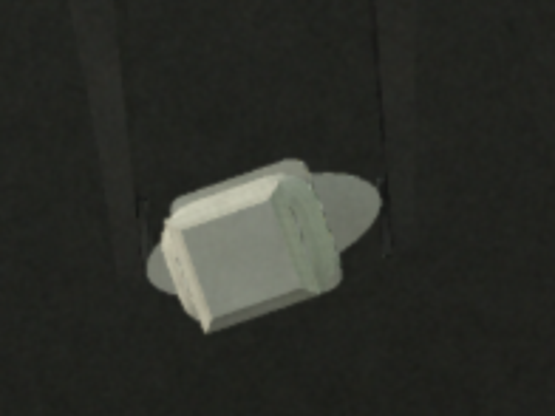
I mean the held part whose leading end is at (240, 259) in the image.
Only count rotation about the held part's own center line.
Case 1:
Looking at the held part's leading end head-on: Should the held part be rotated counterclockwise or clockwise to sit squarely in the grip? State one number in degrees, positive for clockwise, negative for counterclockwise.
15

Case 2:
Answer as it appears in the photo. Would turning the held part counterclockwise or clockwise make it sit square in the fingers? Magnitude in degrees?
Clockwise, 15°
